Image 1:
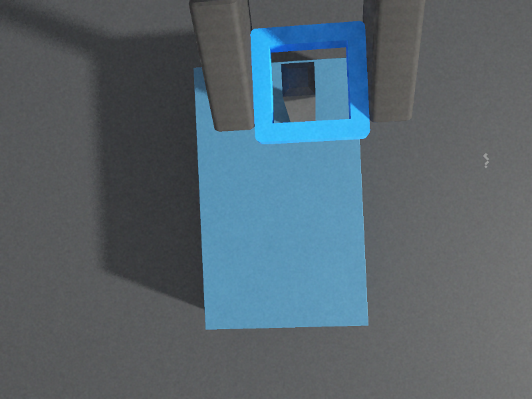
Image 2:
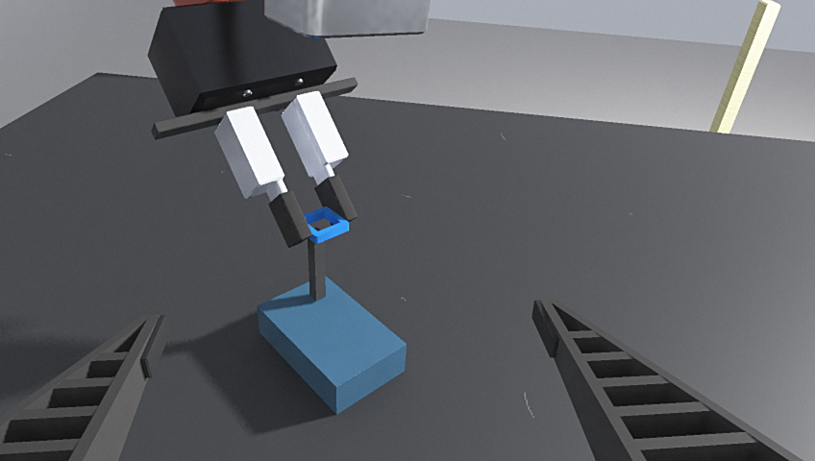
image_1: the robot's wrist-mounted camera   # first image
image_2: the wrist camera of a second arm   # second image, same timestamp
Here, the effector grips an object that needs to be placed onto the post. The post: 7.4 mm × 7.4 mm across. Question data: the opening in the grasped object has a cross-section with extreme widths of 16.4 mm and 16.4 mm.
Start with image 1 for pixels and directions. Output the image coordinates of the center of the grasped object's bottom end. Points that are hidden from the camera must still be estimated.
[309, 87]
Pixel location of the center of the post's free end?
[298, 77]
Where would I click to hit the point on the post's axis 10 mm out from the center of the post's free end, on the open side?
[296, 66]
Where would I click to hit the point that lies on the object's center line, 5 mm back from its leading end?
[309, 82]
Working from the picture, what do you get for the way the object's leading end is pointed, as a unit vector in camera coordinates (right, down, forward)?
[0.09, 0.00, 1.00]
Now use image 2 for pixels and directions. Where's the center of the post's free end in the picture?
[315, 229]
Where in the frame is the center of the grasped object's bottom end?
[321, 228]
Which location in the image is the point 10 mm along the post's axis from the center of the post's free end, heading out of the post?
[315, 215]
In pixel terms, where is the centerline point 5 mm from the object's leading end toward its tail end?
[321, 221]
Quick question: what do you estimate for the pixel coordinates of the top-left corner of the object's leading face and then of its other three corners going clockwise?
[293, 226], [326, 213], [349, 230], [316, 244]
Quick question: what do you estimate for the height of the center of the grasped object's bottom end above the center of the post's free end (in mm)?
1.4 mm
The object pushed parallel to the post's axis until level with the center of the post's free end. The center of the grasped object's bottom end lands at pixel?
[321, 230]
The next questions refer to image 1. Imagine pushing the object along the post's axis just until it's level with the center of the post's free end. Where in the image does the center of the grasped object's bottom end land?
[309, 88]
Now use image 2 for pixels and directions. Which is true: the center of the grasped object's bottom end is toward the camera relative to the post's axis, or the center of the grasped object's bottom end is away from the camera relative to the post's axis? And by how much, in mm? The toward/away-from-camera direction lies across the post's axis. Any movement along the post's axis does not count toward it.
toward, 0.7 mm
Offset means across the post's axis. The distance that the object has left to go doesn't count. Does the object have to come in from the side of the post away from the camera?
No
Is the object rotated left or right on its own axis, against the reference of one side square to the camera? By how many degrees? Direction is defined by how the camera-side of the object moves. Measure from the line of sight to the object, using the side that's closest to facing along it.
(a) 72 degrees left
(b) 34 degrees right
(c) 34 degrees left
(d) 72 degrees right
b
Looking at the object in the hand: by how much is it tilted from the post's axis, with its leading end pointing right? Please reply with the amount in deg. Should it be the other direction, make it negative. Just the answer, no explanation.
0
